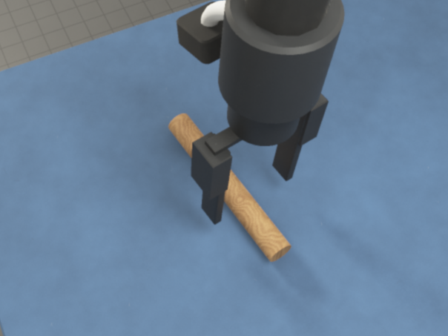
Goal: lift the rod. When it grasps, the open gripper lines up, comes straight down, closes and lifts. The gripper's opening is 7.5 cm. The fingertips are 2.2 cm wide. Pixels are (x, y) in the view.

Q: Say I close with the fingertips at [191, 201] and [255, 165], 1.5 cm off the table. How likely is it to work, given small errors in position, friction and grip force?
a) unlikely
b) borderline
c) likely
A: b
